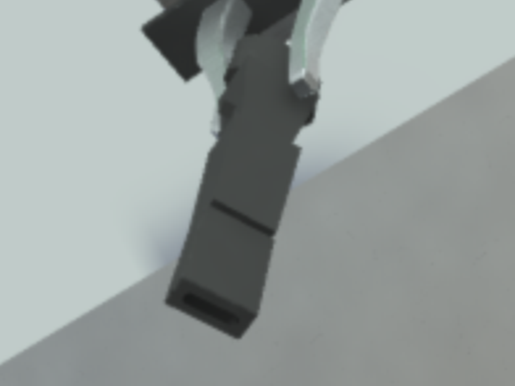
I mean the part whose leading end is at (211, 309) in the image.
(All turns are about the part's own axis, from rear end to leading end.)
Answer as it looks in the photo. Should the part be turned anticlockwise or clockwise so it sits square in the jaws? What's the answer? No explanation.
clockwise
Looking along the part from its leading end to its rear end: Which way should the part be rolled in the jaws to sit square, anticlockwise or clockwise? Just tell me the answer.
clockwise
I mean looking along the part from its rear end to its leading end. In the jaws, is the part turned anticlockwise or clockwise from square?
clockwise
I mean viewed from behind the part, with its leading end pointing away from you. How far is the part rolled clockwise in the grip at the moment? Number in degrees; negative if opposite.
23
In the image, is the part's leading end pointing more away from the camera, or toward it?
toward
